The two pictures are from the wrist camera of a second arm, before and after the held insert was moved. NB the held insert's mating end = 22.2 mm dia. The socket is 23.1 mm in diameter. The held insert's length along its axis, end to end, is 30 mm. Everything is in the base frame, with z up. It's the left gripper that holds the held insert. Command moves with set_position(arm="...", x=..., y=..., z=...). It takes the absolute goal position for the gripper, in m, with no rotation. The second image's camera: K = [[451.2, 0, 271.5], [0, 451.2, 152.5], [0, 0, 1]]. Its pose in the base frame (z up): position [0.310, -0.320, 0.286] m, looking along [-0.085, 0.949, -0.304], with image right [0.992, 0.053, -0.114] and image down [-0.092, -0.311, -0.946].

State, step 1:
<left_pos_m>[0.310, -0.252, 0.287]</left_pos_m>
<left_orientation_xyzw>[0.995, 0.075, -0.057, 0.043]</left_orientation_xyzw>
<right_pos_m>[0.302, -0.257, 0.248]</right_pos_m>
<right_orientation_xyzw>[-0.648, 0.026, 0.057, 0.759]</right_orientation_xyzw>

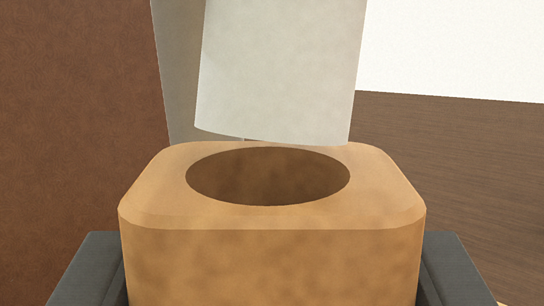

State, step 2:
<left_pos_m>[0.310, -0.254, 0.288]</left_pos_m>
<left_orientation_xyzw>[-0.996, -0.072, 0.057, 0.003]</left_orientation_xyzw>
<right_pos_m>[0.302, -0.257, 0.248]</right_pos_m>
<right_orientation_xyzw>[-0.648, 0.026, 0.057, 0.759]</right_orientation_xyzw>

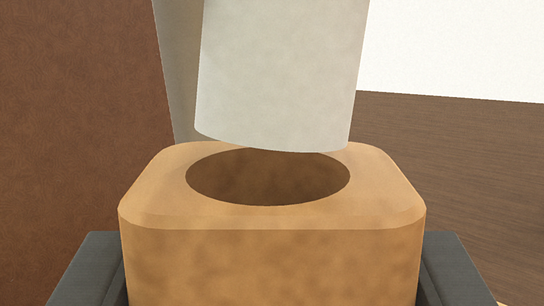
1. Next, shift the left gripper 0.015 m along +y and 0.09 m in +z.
set_position(arm="left", x=0.310, y=-0.239, z=0.378)
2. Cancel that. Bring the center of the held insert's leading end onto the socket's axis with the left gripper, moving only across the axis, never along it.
set_position(arm="left", x=0.310, y=-0.258, z=0.288)
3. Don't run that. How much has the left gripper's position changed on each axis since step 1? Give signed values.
[0.000, -0.002, 0.001]
